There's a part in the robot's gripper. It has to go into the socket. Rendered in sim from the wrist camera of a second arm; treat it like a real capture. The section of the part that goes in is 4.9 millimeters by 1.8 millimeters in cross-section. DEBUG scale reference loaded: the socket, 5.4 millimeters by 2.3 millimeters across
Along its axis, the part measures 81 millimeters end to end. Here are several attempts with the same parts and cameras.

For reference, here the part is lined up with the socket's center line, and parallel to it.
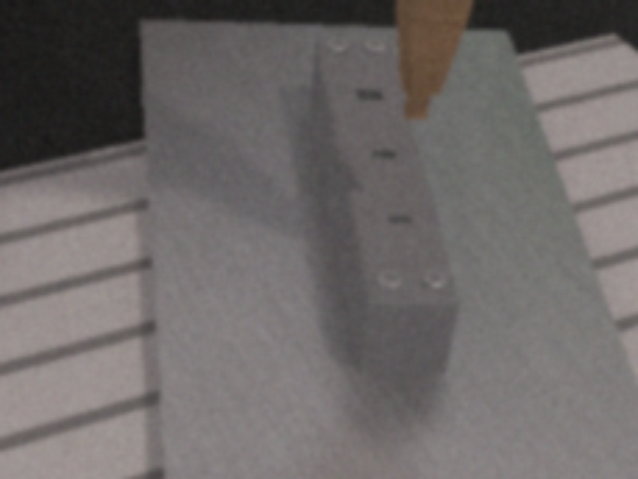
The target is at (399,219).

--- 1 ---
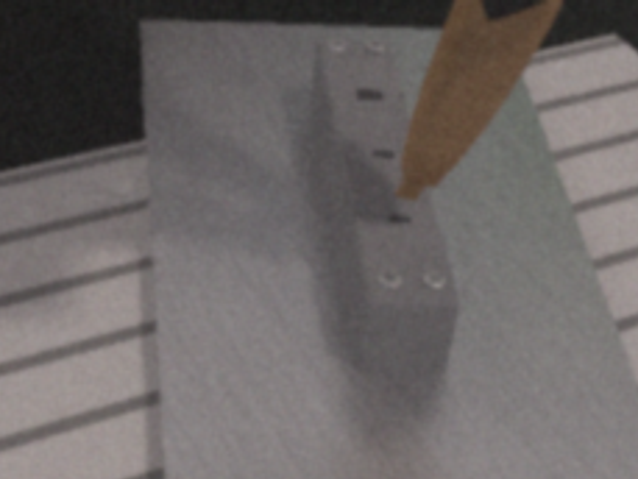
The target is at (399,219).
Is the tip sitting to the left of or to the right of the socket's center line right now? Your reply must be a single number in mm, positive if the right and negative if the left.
0.7
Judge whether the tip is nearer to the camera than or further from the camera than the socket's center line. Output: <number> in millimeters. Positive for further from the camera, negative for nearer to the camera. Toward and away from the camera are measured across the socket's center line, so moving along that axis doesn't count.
-3.4
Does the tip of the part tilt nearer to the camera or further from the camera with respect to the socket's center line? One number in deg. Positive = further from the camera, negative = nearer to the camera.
8
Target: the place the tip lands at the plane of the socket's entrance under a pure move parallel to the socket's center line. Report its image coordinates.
(401,229)

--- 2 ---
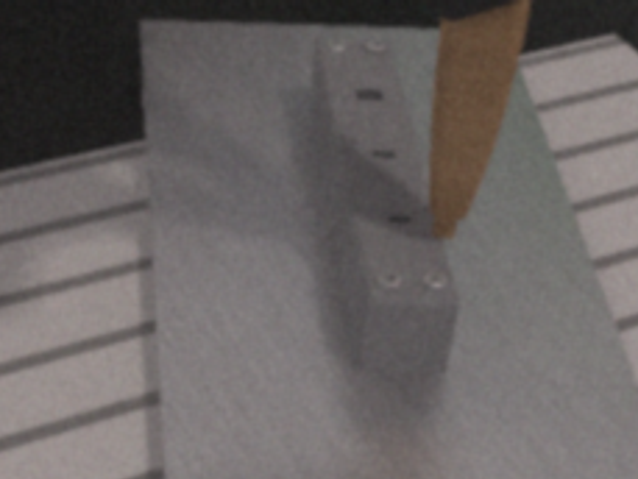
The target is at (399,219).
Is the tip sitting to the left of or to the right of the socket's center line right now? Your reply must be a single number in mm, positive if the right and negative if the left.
9.6
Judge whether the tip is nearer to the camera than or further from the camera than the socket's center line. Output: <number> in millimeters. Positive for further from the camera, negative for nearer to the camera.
-5.3
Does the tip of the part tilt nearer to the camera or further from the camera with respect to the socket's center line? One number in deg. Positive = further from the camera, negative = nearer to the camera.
0
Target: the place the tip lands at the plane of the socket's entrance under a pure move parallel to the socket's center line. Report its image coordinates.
(442,241)

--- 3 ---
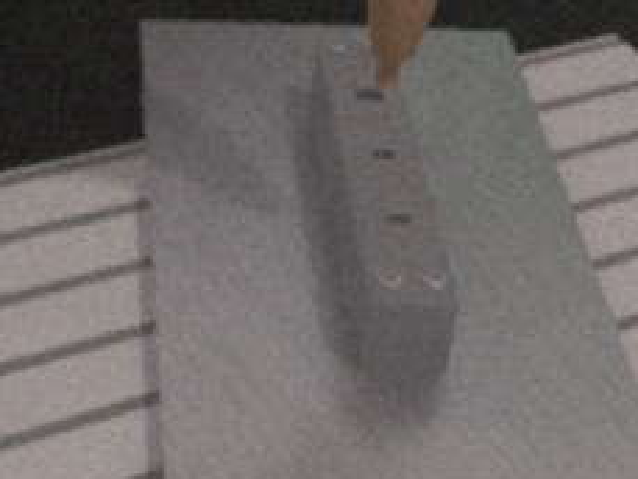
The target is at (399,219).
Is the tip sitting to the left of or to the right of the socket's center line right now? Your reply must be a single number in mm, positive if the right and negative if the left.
-6.7
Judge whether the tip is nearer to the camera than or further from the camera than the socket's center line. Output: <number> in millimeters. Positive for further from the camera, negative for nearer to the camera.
6.1
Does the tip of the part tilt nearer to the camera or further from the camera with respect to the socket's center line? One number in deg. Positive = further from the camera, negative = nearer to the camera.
0
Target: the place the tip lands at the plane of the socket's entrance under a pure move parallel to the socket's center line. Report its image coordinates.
(370,198)

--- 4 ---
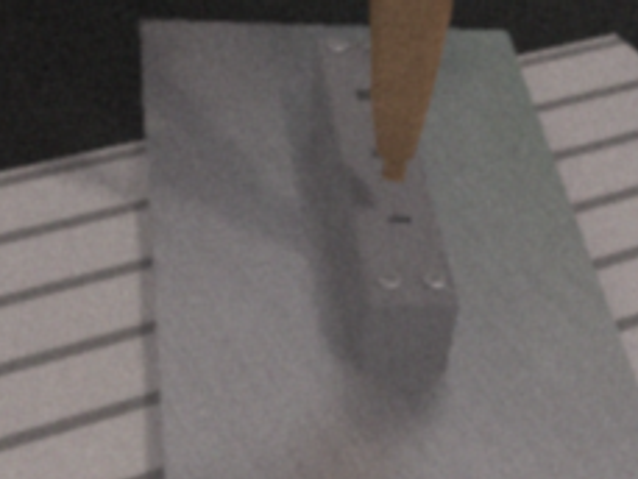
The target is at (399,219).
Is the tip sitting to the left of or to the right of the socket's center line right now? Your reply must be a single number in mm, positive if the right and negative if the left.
-2.5
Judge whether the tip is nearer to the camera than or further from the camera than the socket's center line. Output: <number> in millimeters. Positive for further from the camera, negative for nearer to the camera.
-0.4
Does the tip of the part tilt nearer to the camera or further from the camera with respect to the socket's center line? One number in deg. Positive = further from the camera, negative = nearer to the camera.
0
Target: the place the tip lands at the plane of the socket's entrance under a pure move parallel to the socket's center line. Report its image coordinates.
(387,218)

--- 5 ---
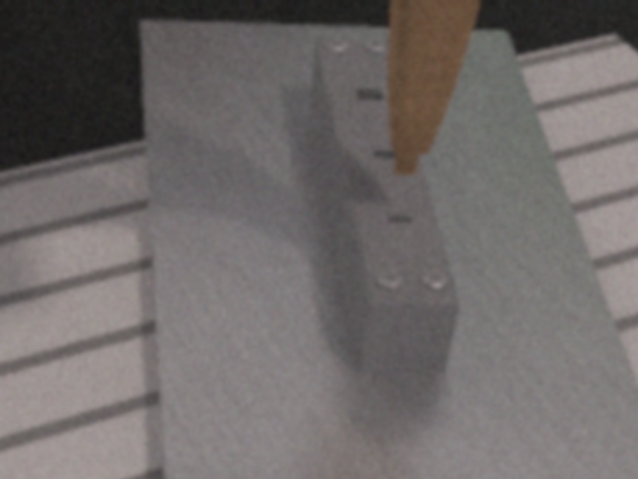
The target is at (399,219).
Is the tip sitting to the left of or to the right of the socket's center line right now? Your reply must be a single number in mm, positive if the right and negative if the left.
-0.4
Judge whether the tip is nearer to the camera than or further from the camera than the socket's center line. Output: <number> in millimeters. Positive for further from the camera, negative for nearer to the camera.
2.0
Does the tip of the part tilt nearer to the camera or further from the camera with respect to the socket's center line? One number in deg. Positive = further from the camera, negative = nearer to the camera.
4
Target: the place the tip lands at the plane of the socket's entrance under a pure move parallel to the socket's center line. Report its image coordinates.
(398,213)

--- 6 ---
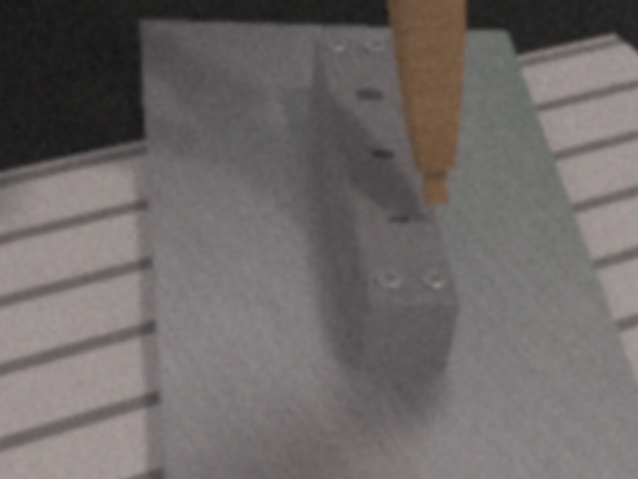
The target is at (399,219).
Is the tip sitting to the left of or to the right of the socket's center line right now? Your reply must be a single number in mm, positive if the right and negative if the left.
7.1
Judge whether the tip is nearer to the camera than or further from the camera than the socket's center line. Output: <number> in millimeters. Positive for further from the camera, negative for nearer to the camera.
-1.7
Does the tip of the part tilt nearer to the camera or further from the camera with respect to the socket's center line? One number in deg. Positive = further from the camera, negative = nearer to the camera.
-27
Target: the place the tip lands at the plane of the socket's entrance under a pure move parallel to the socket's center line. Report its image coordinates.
(432,229)

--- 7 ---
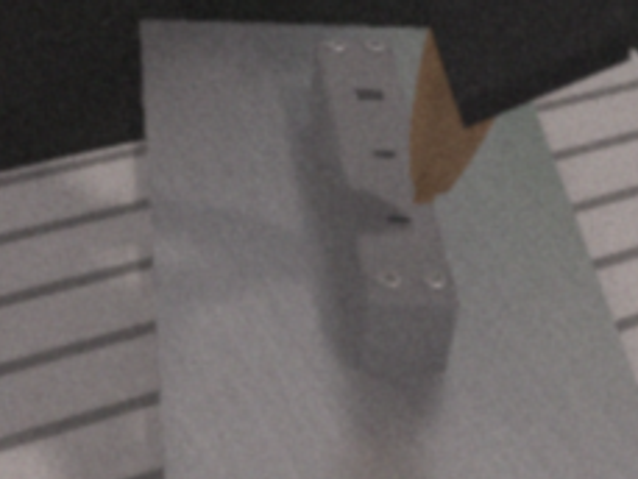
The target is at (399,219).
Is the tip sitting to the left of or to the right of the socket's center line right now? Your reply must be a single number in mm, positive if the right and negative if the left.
4.3
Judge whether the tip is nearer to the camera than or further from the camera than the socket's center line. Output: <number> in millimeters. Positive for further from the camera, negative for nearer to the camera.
-3.4
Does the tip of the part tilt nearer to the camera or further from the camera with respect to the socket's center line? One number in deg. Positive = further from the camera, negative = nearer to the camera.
20
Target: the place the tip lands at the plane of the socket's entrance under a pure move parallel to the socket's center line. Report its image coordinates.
(418,232)
